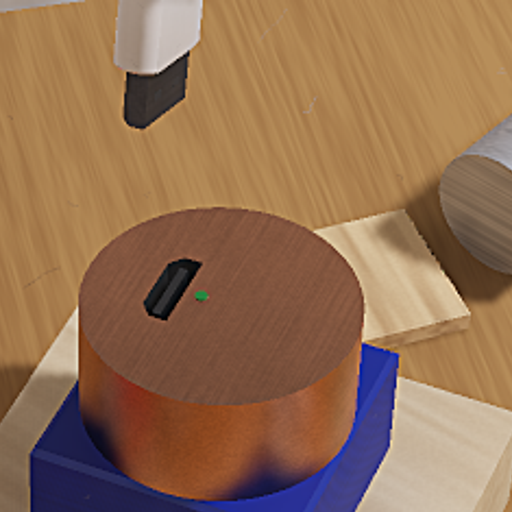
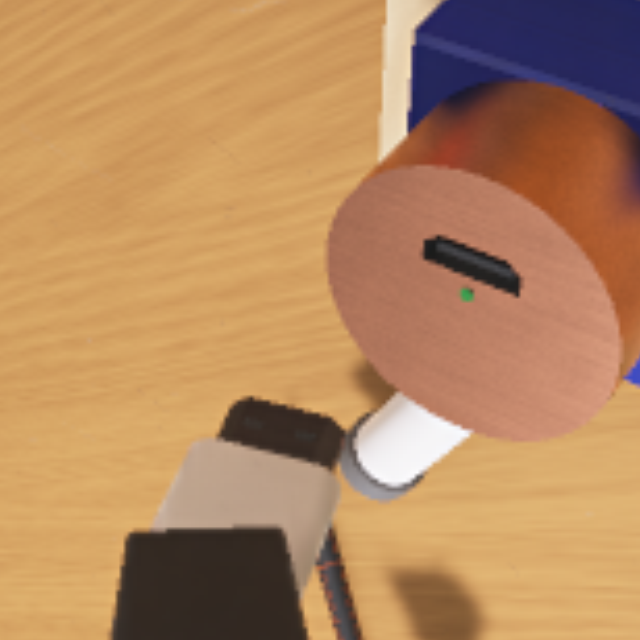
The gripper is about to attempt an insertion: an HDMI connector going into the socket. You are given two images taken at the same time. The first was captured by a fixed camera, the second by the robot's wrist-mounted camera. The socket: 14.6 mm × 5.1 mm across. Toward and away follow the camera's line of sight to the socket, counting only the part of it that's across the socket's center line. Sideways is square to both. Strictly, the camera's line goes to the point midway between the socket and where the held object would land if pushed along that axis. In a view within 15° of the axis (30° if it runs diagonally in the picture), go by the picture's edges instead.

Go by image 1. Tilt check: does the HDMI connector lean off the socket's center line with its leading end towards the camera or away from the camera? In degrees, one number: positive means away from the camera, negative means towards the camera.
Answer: -16.1

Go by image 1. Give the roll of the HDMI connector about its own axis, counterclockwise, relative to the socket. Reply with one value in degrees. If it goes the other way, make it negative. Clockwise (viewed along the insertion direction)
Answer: -2.8

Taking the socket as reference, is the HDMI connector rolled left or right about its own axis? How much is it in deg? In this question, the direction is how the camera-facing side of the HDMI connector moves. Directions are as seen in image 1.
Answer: left, 2.8°

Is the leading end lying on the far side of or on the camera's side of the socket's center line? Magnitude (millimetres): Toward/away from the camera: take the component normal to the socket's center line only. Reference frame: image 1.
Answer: camera's side, 2.5 mm

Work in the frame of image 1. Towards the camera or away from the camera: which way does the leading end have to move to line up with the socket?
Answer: away

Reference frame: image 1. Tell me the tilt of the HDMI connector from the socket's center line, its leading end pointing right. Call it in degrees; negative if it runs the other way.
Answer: -4.2

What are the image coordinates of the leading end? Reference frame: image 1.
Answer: (150, 111)

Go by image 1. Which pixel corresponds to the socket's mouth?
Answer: (170, 287)

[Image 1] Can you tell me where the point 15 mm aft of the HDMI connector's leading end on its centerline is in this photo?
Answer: (159, 15)

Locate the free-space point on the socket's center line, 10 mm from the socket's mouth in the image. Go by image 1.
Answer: (171, 240)

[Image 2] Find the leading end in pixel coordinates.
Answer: (289, 418)

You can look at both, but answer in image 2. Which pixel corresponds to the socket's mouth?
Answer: (471, 263)

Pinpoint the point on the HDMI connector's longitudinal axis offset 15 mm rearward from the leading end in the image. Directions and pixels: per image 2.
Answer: (249, 508)

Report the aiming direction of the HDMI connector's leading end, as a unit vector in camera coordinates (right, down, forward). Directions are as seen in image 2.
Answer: [0.32, -0.75, 0.58]

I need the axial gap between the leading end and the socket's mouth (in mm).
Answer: 37.6 mm

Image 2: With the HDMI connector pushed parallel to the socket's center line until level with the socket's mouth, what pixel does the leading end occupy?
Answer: (448, 240)

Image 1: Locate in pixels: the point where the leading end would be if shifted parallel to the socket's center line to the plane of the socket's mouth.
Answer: (148, 297)
